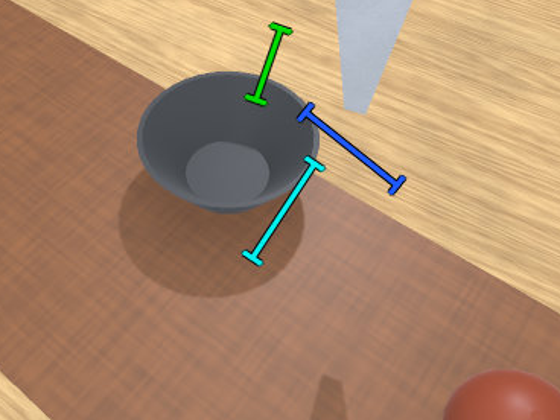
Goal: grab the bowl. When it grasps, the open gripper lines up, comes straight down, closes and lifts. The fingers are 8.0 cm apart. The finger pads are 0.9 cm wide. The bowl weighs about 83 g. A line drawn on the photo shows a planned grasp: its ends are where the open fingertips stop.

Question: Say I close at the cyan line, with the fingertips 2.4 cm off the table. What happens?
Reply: A finger hits the bowl on the way in.
